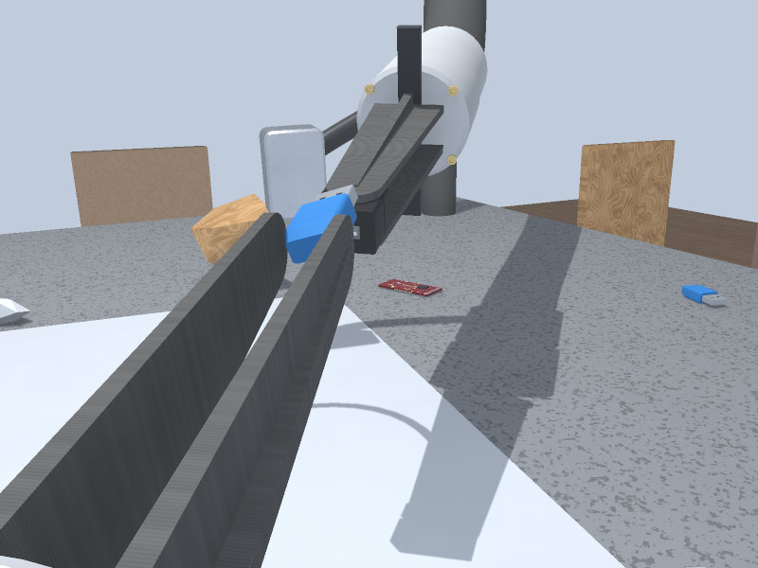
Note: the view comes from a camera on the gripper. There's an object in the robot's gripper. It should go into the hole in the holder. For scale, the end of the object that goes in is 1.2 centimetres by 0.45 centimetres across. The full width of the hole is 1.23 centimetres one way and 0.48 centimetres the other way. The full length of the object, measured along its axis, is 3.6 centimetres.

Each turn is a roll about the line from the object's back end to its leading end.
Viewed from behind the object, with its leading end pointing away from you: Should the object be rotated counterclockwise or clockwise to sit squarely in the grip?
clockwise

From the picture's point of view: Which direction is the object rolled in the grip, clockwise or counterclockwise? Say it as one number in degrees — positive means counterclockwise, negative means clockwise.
+17

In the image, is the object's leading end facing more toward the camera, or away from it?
away

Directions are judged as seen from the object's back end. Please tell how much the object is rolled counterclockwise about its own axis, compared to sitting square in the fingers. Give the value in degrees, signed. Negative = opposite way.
+17
